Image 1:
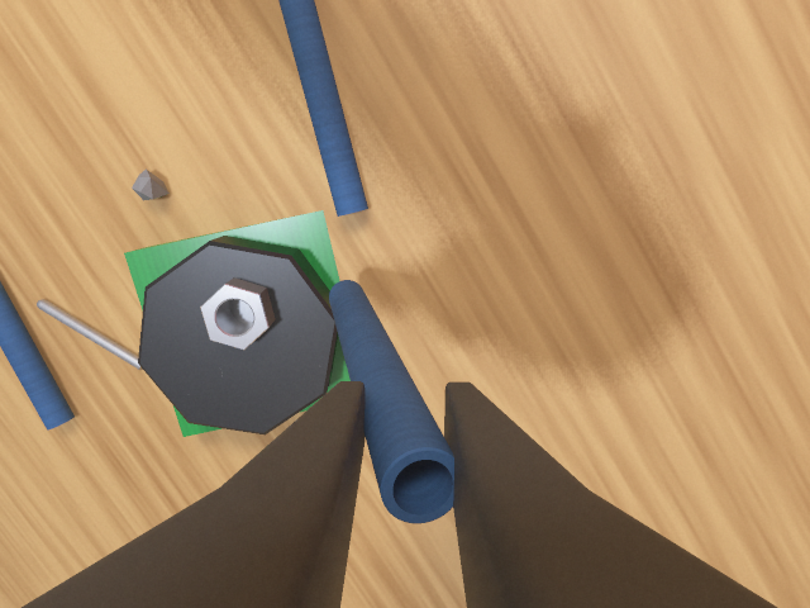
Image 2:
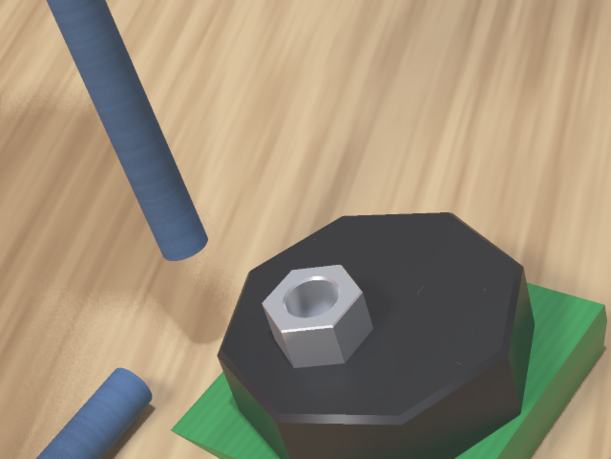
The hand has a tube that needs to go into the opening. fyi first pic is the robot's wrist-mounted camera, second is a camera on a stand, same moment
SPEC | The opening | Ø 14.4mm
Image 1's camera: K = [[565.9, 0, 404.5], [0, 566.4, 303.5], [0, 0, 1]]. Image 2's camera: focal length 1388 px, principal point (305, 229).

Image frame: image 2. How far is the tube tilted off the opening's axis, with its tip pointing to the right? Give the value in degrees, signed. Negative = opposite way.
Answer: 2

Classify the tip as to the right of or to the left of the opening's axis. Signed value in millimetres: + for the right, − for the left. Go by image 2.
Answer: -27.4

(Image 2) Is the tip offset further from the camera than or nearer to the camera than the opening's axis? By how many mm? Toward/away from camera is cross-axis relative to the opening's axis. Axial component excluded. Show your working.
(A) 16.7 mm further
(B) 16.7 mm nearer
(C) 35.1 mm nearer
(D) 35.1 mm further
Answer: Image 2: tip at (185, 246), opening at (311, 296)
Image 1: tip at (346, 297), opening at (234, 317)
Let g be the gap along the axis, d the offset away from image 2's camera, and s the offset to the right in image 2
s ≈ -27.4 mm
In image 2 it looks 24.5 mm out along the axis: 0.76 g + 0.65 d + 0.03 s = 24.5
In image 1 it looks 23.4 mm across the axis (down is positive): 0.94 d + 0.35 s = 23.4
Solving: g = 3.3 mm, d = 35.1 mm
=> D

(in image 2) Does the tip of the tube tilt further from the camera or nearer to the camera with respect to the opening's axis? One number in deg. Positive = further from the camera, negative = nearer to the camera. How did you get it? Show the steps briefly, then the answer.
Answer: If it were straight, the tube would be seen about 53° from end-on
It's seen about 61° from end-on
Its rear end leans 61 - 53 = 8° further from the camera, so its tip points nearer to the camera
=> -8
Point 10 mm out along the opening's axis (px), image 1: (227, 324)
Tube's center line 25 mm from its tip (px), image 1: (353, 313)
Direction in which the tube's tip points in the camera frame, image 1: [-0.19, -0.24, 0.95]
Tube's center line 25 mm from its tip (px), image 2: (152, 172)
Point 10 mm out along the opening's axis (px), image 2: (302, 268)
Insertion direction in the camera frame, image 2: [0.24, 0.75, 0.62]
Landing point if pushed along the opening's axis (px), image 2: (188, 254)
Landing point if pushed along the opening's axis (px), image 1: (347, 295)
